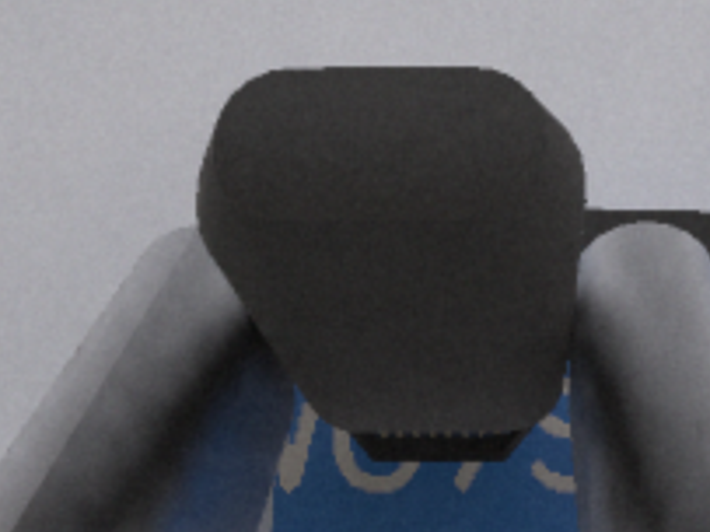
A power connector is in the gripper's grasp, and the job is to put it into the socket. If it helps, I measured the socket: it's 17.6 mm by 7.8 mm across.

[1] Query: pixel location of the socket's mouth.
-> (439, 415)
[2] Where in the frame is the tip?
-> (441, 396)
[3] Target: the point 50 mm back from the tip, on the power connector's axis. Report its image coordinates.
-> (381, 147)
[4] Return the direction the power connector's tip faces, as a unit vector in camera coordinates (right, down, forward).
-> [-0.01, 0.32, 0.95]
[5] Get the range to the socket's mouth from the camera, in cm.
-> 11.8 cm
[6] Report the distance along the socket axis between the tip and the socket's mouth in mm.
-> Unclear from nearly end-on: probably 0 to 12 mm. A look from the side would help.
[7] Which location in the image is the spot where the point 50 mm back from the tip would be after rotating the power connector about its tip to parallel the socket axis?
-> (464, 162)
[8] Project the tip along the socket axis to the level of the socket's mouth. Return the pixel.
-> (439, 416)
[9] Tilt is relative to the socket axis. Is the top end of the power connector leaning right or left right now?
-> Left
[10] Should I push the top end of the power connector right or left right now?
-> Right
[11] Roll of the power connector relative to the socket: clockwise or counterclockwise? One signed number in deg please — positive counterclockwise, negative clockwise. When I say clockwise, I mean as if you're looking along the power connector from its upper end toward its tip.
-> -1
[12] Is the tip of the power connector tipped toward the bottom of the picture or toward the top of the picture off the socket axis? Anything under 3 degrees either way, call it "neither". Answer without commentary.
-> neither
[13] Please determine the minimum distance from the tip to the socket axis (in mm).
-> 0 mm
